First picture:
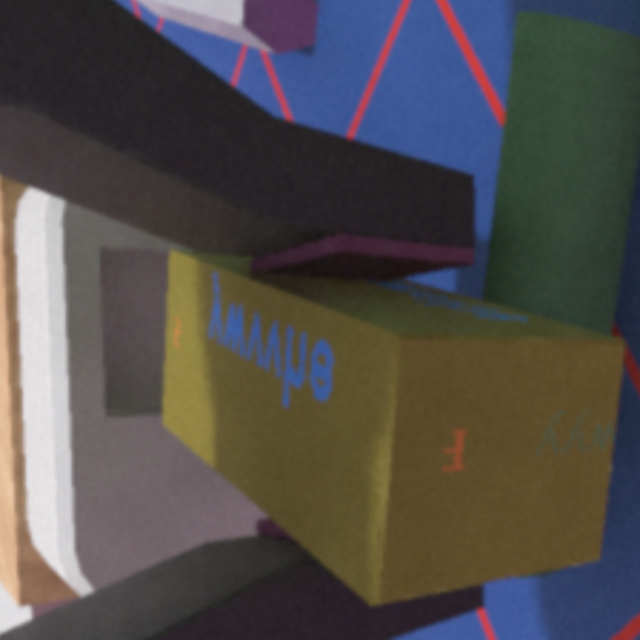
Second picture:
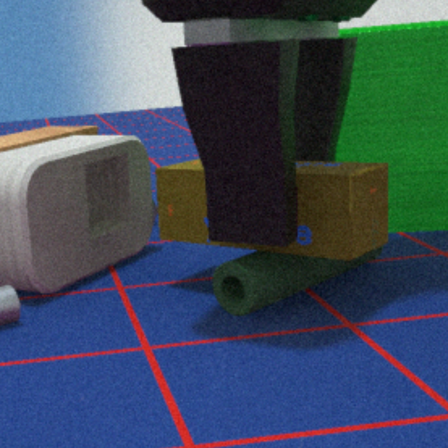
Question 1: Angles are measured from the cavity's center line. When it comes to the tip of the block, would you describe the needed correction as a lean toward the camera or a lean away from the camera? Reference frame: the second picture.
Toward

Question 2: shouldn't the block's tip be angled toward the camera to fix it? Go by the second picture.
yes
